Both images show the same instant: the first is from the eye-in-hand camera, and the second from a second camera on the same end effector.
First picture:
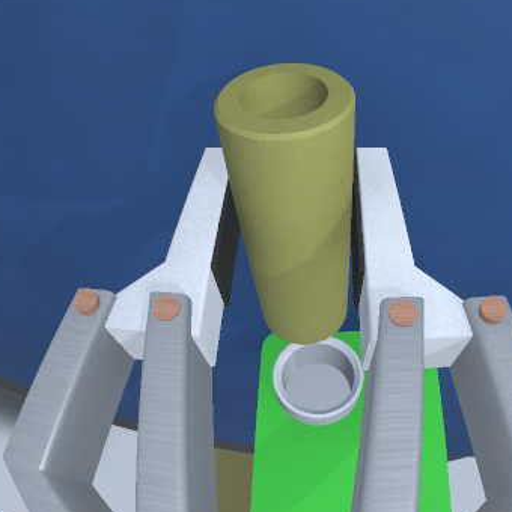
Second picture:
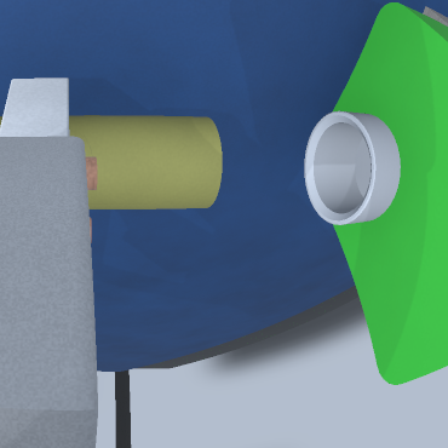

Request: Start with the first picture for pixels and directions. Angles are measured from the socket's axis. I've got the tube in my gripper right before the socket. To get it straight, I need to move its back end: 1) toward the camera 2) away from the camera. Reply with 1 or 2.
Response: 1
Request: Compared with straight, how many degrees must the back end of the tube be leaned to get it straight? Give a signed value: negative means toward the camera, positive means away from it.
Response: -2°
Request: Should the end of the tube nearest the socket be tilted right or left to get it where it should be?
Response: left
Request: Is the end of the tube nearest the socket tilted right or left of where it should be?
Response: right
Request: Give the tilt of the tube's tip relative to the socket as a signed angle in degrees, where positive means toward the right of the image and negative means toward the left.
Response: +2°
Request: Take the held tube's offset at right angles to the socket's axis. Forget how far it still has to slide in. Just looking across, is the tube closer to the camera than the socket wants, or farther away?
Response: farther away
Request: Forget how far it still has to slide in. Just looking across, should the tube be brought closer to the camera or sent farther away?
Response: closer
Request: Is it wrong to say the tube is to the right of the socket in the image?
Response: Yes
